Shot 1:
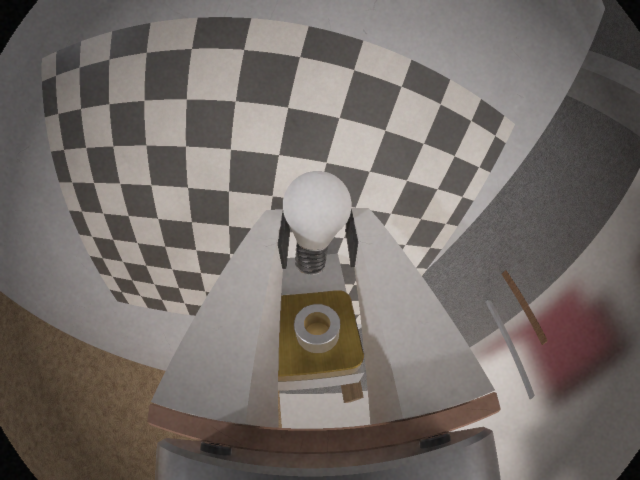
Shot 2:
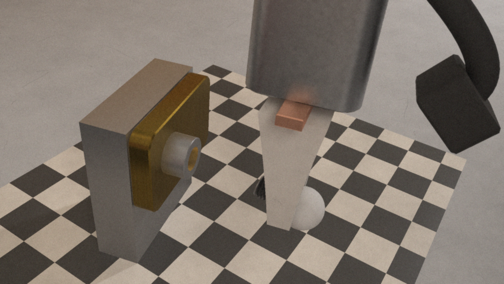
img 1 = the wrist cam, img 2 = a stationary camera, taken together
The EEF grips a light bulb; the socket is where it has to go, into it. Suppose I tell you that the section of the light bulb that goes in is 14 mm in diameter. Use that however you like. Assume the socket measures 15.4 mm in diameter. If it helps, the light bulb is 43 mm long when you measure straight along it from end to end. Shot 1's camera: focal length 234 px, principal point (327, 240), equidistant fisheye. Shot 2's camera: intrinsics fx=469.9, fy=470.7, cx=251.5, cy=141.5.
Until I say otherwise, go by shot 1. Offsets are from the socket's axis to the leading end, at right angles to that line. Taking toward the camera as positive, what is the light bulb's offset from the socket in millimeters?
-8 mm
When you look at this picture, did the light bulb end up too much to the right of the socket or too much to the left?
left
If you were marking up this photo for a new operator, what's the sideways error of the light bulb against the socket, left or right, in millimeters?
Left, 2 mm
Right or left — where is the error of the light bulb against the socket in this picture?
Left
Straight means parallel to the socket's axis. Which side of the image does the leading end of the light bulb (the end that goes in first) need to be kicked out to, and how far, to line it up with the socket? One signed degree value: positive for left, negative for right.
-8°
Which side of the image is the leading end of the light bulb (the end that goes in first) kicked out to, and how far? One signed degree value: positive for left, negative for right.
8°
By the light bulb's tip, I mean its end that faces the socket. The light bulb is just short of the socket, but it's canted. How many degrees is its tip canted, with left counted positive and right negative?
+8°
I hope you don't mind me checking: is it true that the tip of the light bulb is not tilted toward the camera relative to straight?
No
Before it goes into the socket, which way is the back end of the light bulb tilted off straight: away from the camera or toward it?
The back end is tilted 9° away from the camera.
